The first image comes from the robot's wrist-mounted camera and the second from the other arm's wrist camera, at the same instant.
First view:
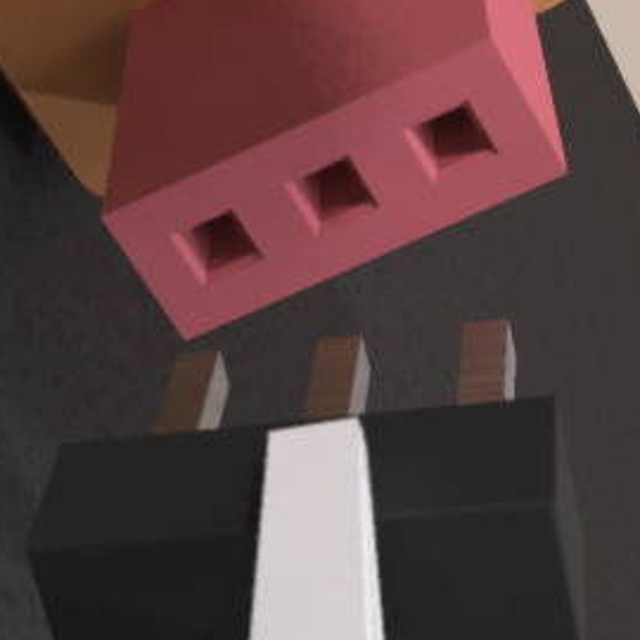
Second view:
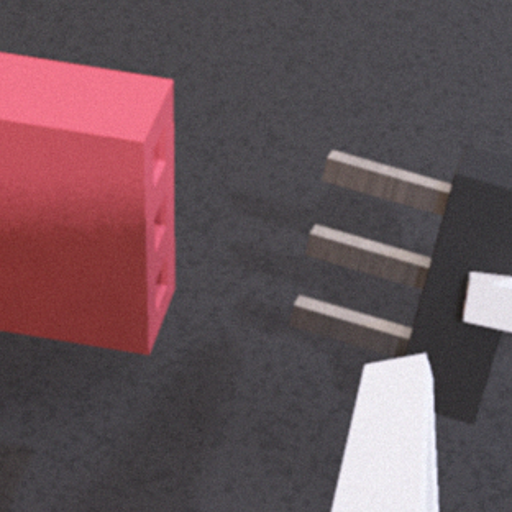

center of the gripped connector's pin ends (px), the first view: (344,355)
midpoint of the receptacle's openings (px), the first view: (331,195)
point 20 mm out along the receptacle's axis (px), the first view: (334,325)
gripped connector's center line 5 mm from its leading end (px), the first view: (338,389)
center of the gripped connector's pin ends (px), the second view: (310,239)
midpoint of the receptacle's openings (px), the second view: (160,222)
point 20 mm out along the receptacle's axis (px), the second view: (294,244)
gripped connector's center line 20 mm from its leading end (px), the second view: (440,277)
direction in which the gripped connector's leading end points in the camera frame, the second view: [-0.96, -0.28, 0.06]
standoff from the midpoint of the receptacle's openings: 22 mm
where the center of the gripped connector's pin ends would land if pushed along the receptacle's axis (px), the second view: (163,215)
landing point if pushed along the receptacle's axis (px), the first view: (340,209)
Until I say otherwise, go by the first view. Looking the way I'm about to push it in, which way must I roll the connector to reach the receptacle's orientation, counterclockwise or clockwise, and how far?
Counterclockwise, 16°.
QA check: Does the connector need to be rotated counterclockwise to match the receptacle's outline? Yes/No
Yes
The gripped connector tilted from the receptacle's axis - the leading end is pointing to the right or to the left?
right
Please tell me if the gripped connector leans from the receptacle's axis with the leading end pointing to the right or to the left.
right
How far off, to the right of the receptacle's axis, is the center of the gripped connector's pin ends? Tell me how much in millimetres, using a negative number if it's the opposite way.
1
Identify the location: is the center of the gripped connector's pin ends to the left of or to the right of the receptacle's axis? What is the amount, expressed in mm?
right, 1 mm
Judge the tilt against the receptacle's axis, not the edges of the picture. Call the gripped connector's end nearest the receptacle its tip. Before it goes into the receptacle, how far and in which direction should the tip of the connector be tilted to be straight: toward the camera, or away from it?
4° toward the camera
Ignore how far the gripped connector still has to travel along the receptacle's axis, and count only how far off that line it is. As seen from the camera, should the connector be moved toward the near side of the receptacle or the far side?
near
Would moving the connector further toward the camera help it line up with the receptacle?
Yes
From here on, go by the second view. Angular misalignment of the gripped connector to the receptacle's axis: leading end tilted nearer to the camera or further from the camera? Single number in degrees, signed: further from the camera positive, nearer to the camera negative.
2
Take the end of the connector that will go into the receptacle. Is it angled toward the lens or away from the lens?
Away from the lens
